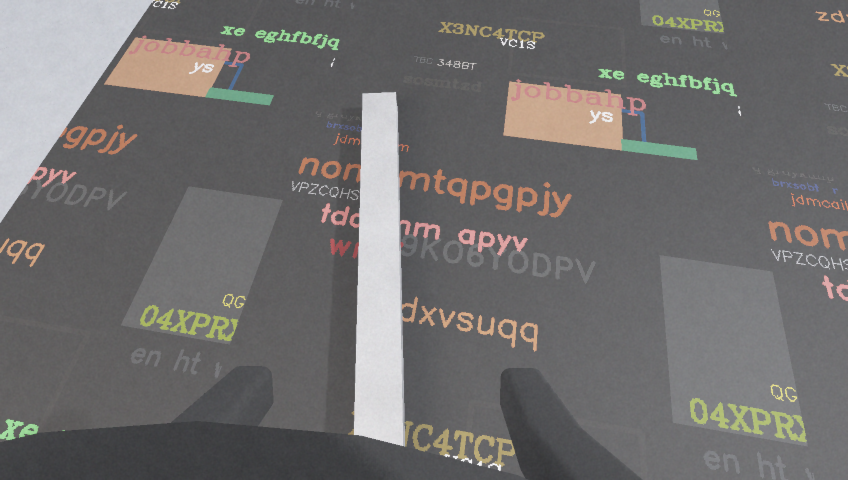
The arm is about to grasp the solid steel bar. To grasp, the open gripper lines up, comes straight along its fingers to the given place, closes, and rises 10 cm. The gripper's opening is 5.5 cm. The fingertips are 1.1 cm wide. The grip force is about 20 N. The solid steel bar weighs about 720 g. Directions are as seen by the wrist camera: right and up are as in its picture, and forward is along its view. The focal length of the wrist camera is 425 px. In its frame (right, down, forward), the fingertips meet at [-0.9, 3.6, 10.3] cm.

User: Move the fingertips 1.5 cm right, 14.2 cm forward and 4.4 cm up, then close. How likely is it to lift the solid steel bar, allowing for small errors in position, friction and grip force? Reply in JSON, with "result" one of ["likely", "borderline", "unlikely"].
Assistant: {"result": "unlikely"}
